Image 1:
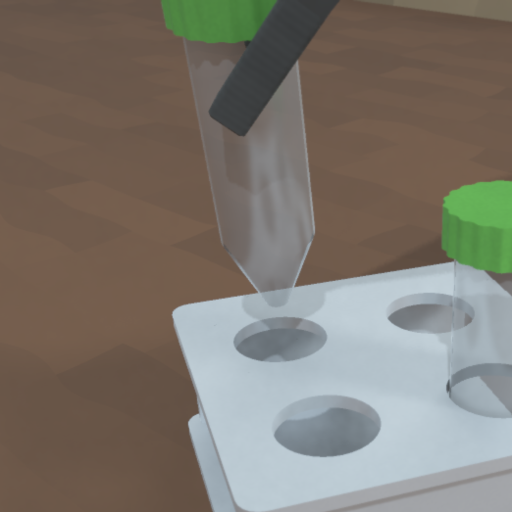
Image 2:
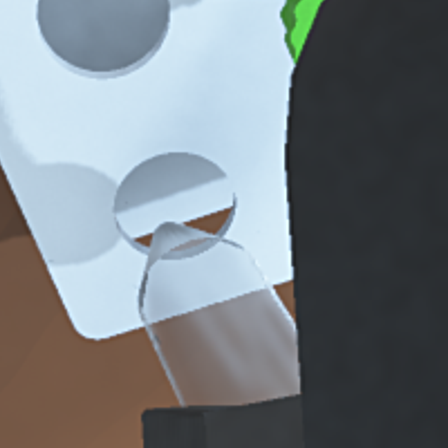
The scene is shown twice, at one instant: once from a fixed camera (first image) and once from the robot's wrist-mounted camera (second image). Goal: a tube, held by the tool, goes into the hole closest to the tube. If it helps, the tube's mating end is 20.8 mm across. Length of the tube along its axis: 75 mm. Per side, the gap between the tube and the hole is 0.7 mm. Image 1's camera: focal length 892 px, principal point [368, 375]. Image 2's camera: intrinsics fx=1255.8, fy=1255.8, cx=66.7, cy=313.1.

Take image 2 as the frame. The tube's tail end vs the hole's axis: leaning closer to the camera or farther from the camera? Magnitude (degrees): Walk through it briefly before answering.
Tip at [167, 234]
30 mm back along its center line: [220, 332]
If it were straight, that would be at [182, 330]
The difference has a component of 9.5 px farther from the camera
At about 5.28 px/mm, that's 9.5 / 5.28 = 1.8 mm
Its tail end leans asin(1.8 / 30) = 3° that way, so its tip points closer to the camera
=> Farther, 3°
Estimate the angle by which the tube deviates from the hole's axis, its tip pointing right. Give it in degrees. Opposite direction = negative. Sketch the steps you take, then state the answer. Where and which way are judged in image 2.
Tip at [167, 234]
30 mm back along its center line: [220, 332]
If it were straight, that would be at [182, 330]
The difference has a component of 37.2 px right
At about 6.47 px/mm, that's 37.2 / 6.47 = 5.7 mm
Its tail end leans asin(5.7 / 30) = 11° that way, so its tip points left
=> -11
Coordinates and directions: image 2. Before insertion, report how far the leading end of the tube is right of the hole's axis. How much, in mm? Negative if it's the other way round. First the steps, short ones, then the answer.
Tip at [167, 234], hole at [174, 207]
Gap along the axis ≈ 9.1 mm
Pushed straight in, it lands at [163, 209]
Its miss has a component of 11.3 px left
Scale that way ≈ 5.55 px/mm
Offset = 11.3 / 5.55 = 2.0 mm
=> -2.0
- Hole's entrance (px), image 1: [280, 338]
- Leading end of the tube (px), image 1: [277, 300]
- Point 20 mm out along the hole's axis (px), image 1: [274, 261]
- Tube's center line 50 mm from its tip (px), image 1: [248, 99]
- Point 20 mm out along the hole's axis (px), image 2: [184, 265]
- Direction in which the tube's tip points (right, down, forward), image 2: [-0.21, -0.56, 0.80]
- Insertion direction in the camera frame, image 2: [-0.01, -0.55, 0.83]
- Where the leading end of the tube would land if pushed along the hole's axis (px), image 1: [280, 334]
